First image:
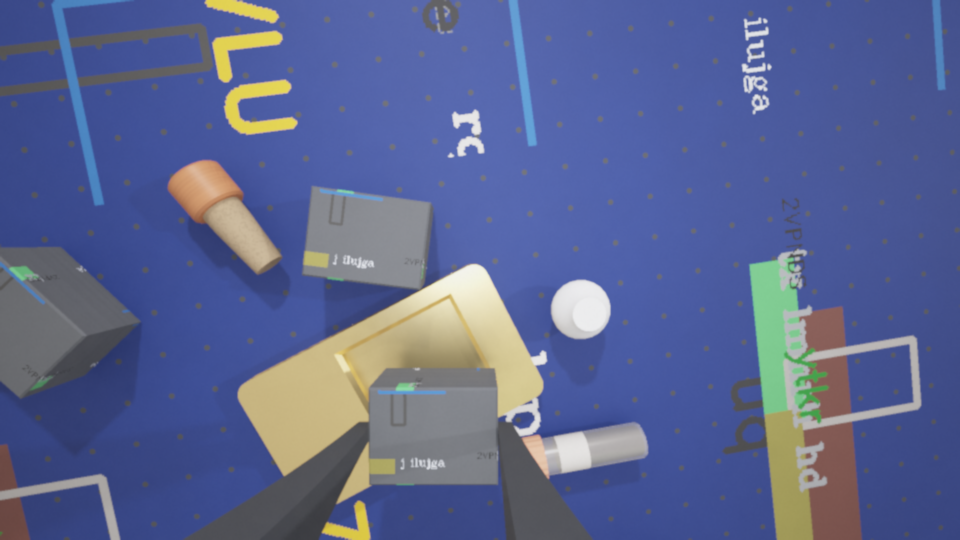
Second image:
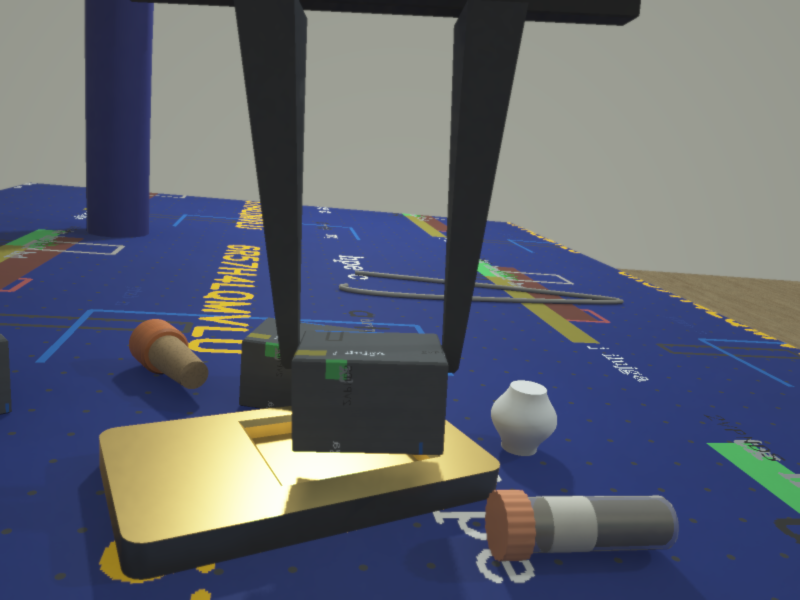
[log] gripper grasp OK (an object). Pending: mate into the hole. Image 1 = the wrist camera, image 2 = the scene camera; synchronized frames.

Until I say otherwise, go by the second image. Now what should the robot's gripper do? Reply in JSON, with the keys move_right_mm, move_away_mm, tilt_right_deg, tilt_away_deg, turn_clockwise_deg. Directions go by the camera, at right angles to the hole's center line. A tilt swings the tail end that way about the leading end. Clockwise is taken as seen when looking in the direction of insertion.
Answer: {"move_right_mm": -9.5, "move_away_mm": 12.7, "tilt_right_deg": 4, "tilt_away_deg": -3, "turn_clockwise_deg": -28}
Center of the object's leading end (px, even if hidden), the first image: (440, 408)
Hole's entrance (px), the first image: (417, 369)
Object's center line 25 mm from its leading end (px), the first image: (433, 434)
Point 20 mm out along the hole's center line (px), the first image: (413, 385)
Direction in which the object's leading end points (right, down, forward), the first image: [0.00, -0.02, 1.00]
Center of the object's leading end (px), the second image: (368, 431)
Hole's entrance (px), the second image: (337, 438)
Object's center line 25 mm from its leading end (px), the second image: (370, 351)
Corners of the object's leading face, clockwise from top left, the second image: (305, 411), (431, 414), (440, 455), (294, 452)
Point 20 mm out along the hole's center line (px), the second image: (342, 380)
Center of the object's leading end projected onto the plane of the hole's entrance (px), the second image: (365, 460)
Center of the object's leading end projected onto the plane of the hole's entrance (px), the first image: (441, 399)
